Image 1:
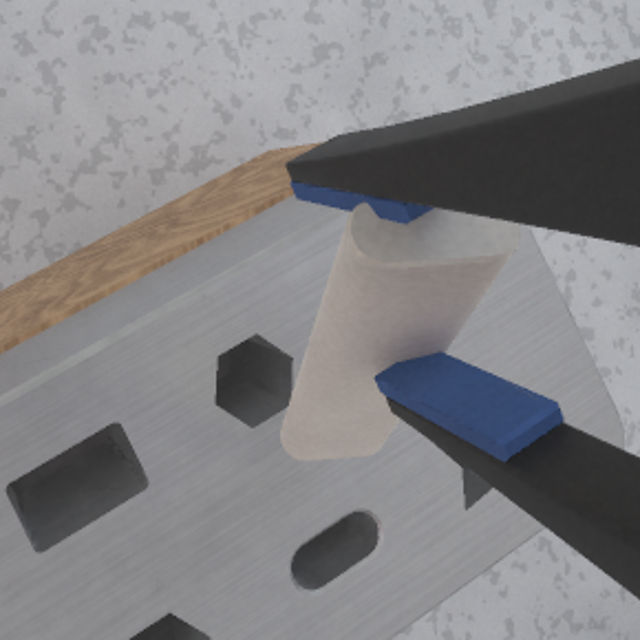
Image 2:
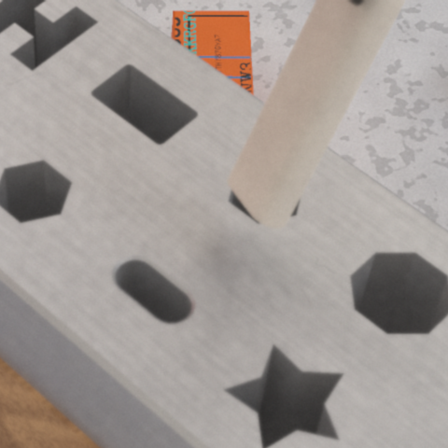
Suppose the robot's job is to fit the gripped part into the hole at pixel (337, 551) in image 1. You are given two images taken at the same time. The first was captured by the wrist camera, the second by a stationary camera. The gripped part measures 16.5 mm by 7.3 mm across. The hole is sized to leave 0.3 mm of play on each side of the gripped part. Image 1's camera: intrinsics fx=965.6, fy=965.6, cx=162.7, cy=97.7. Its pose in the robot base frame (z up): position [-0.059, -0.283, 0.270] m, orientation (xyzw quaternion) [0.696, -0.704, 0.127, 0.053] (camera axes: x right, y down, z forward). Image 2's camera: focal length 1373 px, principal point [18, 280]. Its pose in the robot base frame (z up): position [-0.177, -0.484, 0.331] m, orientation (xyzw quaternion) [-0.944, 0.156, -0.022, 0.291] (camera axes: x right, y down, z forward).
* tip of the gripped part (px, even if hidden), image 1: [332, 435]
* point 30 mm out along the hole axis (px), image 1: [430, 627]
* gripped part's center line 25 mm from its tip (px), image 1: [355, 387]
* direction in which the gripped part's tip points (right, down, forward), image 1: [0.02, 0.55, 0.83]
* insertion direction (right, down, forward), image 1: [-0.25, 0.11, 0.96]
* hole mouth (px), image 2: [153, 289]
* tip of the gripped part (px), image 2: [255, 203]
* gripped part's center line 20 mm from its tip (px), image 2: [302, 112]
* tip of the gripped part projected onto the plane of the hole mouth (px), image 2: [250, 237]
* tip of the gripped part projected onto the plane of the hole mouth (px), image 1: [305, 420]
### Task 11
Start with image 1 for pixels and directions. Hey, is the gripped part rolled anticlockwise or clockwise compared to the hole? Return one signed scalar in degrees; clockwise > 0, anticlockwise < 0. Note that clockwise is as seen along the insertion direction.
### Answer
26
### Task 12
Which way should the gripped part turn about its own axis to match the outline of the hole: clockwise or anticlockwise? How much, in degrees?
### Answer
26° anticlockwise
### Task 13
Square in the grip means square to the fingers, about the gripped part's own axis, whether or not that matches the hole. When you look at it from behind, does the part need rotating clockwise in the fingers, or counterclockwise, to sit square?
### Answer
counterclockwise
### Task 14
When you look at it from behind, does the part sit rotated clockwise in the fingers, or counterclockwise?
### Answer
clockwise
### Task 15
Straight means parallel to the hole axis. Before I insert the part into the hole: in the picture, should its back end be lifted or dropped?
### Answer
Dropped
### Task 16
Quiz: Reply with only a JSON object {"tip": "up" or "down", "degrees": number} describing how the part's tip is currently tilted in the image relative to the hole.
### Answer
{"tip": "down", "degrees": 27}
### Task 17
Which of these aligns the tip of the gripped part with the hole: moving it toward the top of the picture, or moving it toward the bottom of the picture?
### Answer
down
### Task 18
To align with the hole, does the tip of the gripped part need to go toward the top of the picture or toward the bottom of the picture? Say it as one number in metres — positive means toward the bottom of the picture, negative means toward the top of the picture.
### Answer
0.022
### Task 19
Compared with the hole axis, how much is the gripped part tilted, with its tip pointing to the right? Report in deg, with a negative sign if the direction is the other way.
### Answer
14
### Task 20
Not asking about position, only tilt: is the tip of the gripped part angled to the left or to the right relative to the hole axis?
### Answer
right
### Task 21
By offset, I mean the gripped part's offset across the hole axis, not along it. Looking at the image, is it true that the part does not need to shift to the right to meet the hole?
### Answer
No
